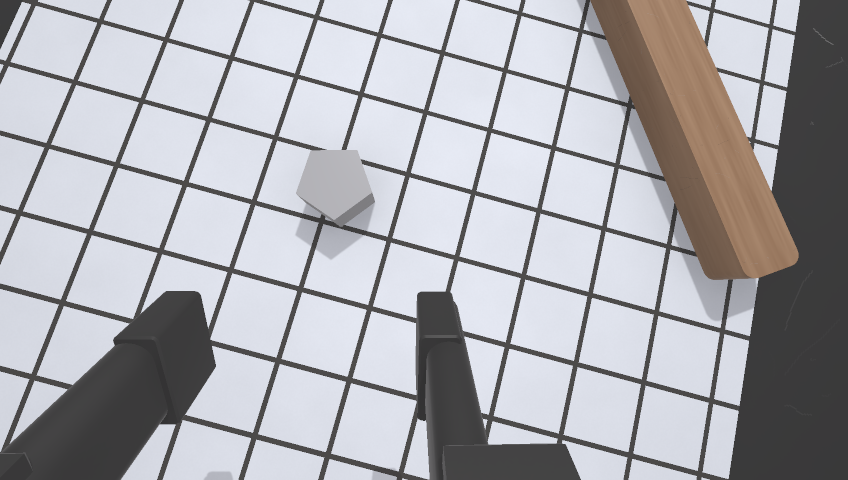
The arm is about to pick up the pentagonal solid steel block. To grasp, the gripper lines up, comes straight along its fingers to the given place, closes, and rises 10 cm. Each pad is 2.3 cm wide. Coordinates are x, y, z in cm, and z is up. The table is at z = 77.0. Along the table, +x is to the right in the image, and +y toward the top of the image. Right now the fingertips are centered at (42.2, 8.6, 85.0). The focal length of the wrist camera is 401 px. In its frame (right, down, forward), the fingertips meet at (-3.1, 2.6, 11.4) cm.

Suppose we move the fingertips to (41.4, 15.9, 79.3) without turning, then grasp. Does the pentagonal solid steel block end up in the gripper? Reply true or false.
true

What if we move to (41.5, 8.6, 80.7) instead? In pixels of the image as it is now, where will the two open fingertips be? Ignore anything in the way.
(244, 320) and (395, 320)

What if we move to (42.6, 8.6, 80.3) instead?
(276, 319) and (422, 319)

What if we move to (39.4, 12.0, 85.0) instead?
(120, 210) and (323, 213)
